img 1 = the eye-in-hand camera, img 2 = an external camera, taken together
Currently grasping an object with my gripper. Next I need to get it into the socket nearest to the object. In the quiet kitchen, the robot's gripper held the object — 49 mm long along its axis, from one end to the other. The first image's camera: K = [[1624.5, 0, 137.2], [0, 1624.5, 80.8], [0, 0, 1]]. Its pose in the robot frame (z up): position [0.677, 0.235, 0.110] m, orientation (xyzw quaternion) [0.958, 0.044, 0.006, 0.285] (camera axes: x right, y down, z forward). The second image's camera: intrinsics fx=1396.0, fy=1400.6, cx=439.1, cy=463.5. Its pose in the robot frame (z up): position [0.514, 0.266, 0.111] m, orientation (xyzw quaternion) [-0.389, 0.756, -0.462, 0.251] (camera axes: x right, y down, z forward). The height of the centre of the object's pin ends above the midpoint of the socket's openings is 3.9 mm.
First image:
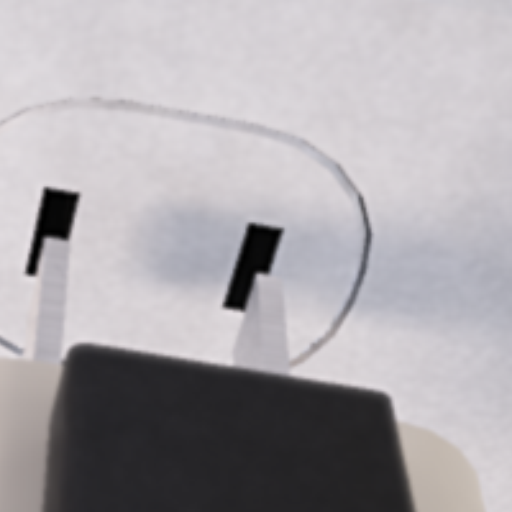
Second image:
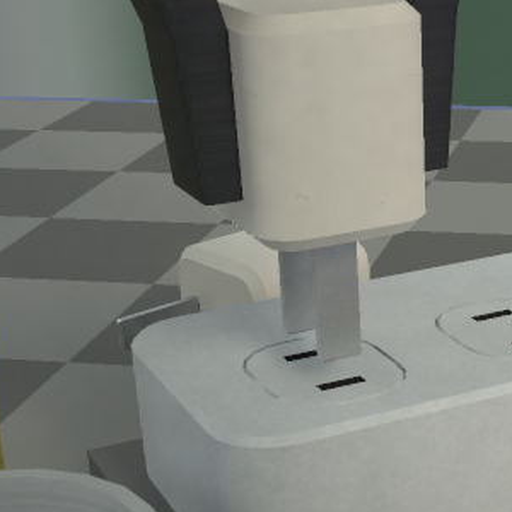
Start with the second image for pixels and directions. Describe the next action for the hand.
It's lined up and straight, so slide it straight in.
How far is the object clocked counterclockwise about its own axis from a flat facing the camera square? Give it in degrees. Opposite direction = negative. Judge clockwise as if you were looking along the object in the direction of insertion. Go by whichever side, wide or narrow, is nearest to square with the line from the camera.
22
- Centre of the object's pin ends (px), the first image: (153, 293)
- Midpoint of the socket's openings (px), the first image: (152, 252)
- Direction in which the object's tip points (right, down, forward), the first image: [0.01, -0.55, 0.84]
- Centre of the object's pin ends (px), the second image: (321, 343)
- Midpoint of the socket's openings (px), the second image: (323, 368)
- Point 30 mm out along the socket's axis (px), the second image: (311, 168)
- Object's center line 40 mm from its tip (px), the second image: (305, 66)
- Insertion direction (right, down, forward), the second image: [0.02, 0.89, 0.45]
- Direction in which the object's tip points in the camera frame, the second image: [0.02, 0.89, 0.45]
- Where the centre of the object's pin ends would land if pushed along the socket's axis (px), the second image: (323, 368)
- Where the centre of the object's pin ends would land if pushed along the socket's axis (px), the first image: (153, 252)
